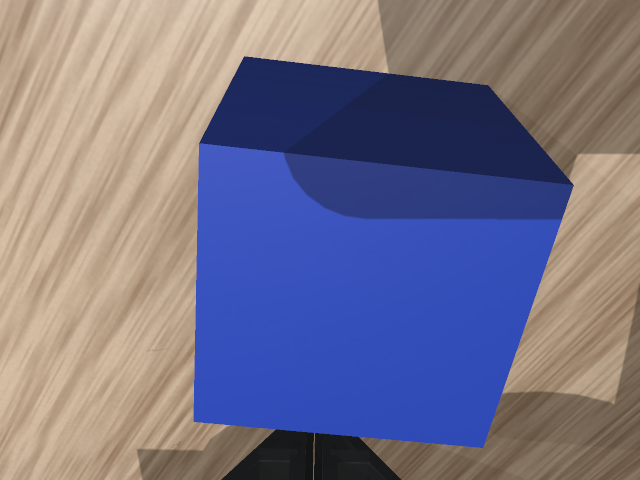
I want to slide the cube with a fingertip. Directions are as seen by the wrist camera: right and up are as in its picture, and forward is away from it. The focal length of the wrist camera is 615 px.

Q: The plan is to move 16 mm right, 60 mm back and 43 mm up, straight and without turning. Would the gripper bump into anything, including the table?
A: Yes.

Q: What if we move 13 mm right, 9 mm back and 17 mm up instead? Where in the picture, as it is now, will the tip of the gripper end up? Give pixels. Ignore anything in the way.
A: [387, 355]
